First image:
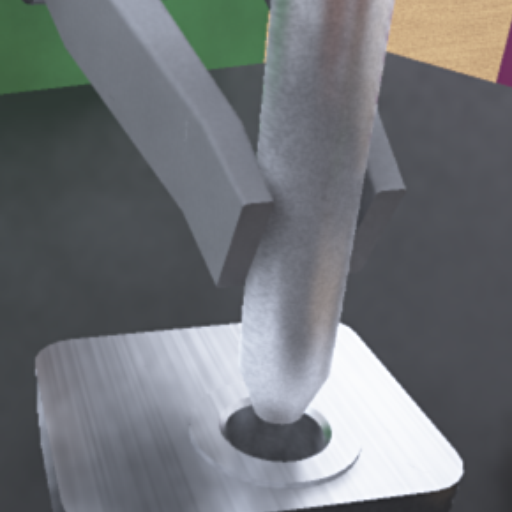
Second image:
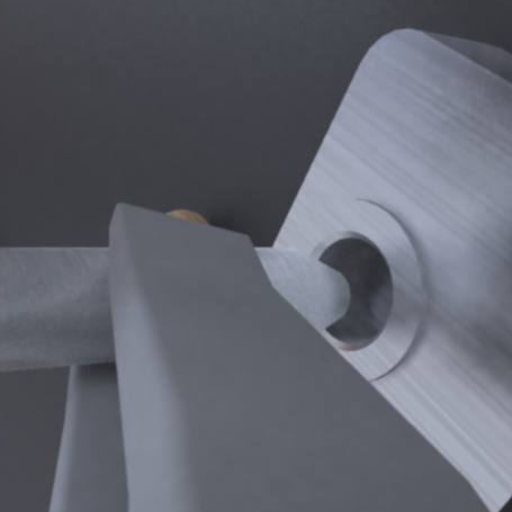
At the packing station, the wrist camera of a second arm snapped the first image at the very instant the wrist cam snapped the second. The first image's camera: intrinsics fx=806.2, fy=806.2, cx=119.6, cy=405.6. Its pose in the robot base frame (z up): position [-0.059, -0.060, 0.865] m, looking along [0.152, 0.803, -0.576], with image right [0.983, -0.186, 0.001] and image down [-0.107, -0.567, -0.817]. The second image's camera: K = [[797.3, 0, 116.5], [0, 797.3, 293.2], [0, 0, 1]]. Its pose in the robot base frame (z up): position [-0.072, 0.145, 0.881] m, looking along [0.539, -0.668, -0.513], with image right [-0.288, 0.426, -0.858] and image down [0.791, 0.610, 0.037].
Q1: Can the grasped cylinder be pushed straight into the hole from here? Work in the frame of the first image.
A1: Yes. It's lined up and straight, so push it straight in.
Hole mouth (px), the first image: (274, 426)
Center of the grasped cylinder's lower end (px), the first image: (278, 410)
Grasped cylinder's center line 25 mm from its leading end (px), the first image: (292, 298)
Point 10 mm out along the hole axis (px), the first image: (280, 385)
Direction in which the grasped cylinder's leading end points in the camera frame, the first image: [0.01, 0.82, 0.58]
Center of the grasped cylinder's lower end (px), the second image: (330, 295)
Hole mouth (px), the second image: (344, 291)
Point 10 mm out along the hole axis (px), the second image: (305, 293)
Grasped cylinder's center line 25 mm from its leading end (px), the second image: (224, 299)
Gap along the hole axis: 4 mm
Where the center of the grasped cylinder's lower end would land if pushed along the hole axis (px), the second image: (345, 294)
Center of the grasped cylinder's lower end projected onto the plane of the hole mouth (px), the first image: (276, 425)
